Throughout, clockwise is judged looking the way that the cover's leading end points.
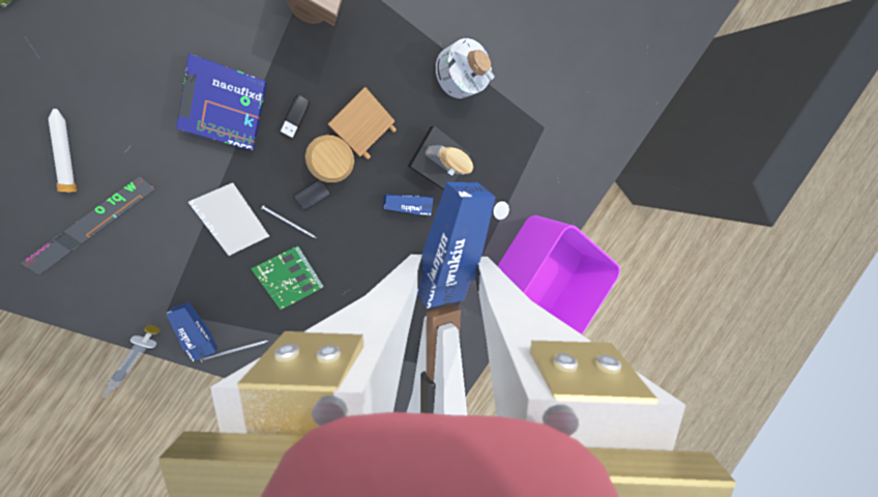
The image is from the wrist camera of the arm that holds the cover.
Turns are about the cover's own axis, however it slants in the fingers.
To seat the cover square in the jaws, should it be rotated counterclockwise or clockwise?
Clockwise

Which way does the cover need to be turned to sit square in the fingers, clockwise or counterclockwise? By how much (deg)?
30° clockwise
